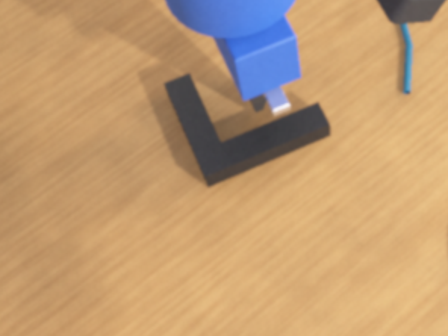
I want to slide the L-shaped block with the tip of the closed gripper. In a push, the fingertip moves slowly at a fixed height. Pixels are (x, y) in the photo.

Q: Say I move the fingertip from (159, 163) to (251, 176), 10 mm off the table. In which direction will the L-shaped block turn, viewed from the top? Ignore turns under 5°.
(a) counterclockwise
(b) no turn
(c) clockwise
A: a
